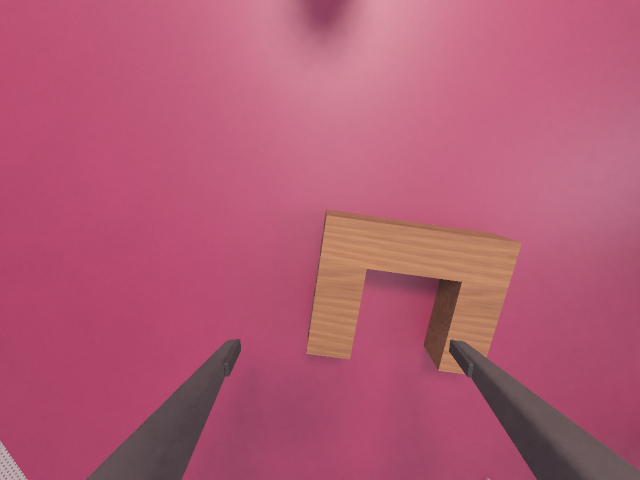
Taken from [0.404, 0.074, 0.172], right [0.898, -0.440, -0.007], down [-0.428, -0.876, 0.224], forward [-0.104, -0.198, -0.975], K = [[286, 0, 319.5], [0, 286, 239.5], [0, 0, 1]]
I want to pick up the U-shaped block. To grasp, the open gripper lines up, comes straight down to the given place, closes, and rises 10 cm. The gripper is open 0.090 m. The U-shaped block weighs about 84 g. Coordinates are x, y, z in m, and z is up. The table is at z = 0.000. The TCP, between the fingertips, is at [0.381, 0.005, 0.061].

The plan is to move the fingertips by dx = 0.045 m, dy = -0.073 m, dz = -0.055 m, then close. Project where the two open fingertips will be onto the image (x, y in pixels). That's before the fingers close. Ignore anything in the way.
[379, 358] and [517, 358]

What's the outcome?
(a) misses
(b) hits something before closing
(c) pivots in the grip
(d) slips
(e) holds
d
